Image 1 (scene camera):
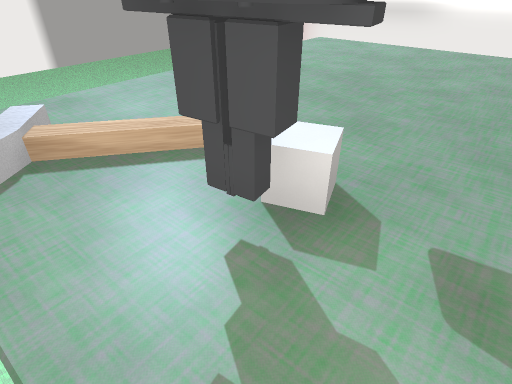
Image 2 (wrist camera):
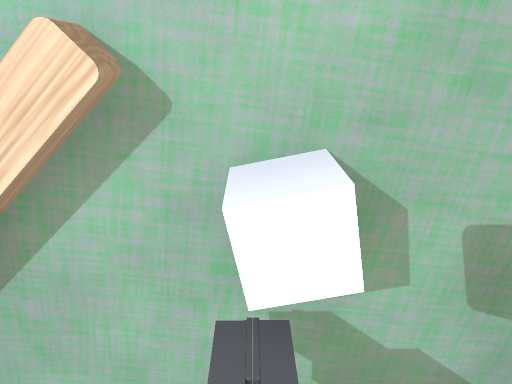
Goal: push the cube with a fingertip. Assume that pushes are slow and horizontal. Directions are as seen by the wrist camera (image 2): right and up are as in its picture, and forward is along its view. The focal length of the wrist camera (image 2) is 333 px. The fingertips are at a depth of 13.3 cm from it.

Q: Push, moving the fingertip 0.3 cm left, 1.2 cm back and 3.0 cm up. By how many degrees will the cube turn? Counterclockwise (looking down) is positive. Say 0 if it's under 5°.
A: -17

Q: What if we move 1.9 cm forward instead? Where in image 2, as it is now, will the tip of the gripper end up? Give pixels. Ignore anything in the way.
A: (253, 313)
